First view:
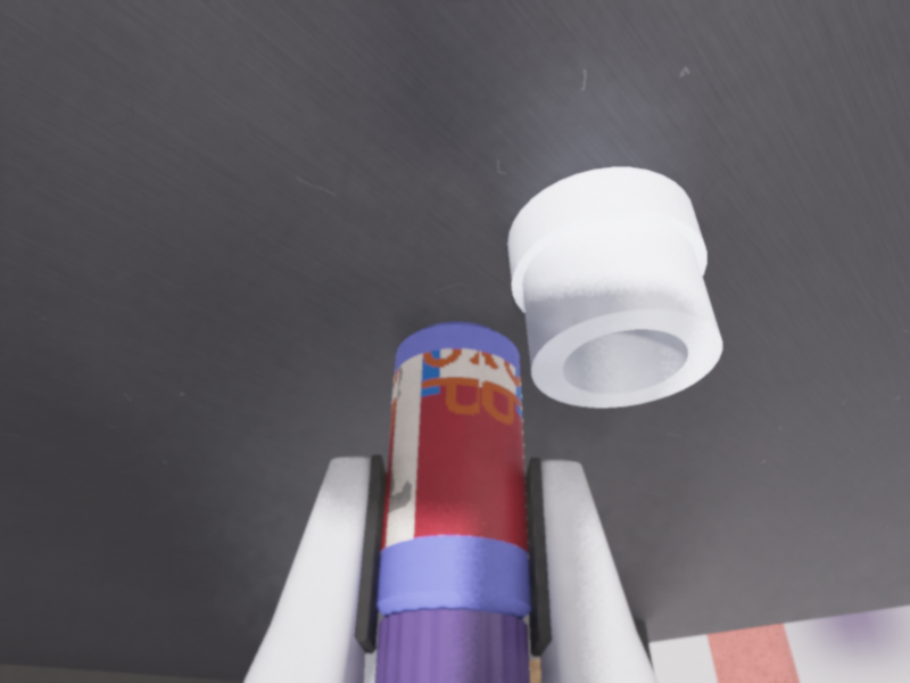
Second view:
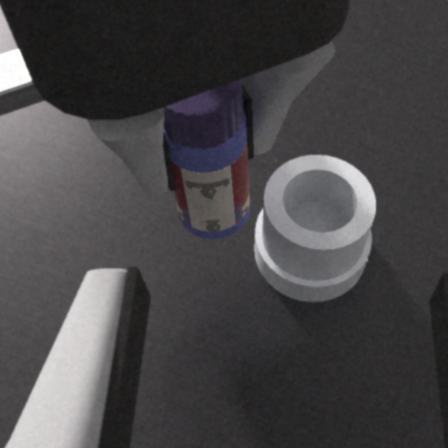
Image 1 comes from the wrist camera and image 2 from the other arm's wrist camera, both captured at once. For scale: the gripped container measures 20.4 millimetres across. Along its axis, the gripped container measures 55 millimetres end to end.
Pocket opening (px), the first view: (624, 364)
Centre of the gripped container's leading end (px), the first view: (457, 350)
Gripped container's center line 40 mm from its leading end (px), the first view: (453, 602)
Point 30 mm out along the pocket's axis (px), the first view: (657, 529)
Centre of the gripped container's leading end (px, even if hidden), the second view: (214, 211)
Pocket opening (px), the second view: (320, 199)
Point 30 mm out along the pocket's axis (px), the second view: (331, 137)
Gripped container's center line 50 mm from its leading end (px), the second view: (199, 96)
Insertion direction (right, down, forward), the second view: [-0.07, 0.60, 0.79]
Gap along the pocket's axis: 1.8 mm
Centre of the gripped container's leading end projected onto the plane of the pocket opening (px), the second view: (214, 214)
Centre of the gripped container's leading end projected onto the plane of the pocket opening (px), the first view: (457, 341)

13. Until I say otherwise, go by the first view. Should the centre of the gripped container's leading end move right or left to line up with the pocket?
Right

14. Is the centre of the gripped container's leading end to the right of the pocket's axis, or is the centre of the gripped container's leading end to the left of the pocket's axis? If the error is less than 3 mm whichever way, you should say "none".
Left

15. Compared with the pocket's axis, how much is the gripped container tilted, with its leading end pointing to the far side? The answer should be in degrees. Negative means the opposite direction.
+1

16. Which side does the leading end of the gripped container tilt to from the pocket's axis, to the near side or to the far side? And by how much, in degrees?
Far side, 1 degree

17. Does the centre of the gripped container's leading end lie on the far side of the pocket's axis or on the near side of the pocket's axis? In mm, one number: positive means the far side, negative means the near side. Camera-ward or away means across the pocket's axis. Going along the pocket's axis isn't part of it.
-14.1

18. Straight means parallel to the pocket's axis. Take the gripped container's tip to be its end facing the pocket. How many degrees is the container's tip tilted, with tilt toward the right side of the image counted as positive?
2°

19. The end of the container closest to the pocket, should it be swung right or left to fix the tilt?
It should be swung left.
